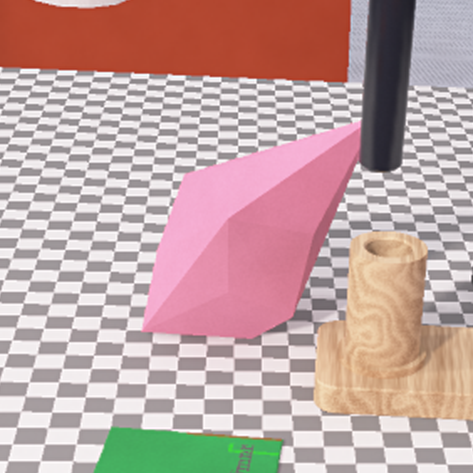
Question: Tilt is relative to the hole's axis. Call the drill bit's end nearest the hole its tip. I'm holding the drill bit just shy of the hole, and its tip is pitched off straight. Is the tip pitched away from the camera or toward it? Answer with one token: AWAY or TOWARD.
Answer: AWAY

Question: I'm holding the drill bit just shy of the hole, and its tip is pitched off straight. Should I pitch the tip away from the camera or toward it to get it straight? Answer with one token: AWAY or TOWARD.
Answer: TOWARD

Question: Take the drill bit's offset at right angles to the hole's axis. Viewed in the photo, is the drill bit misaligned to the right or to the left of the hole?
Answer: Left

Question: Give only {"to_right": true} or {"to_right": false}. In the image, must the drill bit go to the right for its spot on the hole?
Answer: {"to_right": true}

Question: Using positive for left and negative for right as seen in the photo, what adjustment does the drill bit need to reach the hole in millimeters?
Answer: -3.9 mm
